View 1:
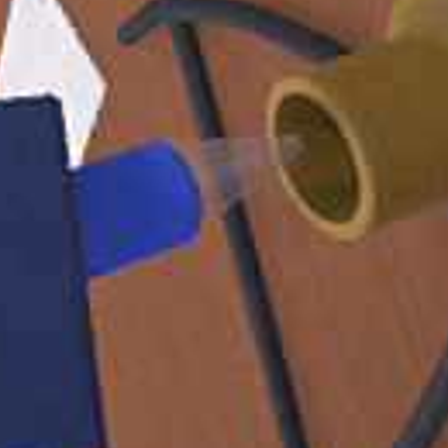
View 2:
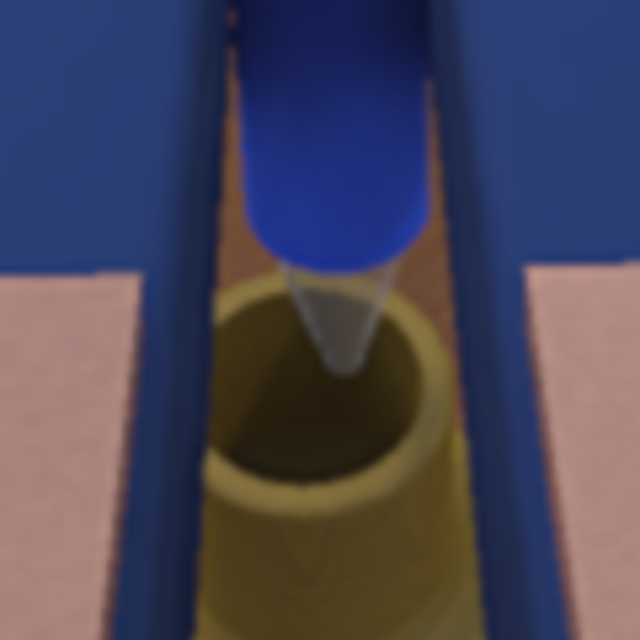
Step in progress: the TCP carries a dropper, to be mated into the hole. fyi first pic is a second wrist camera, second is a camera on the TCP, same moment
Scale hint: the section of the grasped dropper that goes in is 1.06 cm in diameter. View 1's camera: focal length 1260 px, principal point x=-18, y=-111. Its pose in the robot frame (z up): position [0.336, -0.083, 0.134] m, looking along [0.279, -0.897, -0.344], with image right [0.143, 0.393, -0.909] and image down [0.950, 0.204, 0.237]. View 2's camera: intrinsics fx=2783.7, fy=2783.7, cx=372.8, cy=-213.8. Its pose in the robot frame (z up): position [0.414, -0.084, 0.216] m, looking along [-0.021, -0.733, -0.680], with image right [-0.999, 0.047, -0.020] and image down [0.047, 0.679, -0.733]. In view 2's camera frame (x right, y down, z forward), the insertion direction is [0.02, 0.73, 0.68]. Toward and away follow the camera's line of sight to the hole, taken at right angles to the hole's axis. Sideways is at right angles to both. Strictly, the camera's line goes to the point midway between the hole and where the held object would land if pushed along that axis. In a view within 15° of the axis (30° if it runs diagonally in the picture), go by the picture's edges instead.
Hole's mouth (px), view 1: x=315, y=158
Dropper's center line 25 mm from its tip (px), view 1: x=118, y=209
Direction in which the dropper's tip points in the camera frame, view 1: [0.91, -0.23, 0.35]
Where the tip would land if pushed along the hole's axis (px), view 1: x=313, y=137
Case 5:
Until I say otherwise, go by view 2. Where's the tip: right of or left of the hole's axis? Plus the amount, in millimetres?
Right, 2.7 mm
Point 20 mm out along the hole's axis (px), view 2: x=294, y=205
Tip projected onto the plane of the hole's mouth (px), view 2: x=344, y=381
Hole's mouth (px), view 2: x=305, y=384
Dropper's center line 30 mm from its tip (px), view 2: x=333, y=79
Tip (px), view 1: x=298, y=143
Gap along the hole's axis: 2.2 mm
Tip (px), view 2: x=343, y=362
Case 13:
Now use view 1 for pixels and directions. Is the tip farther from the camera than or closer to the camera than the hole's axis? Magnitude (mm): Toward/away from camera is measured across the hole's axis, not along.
Closer, 1.4 mm
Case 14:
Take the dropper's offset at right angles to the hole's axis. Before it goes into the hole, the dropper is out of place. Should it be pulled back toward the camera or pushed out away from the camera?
Pushed out
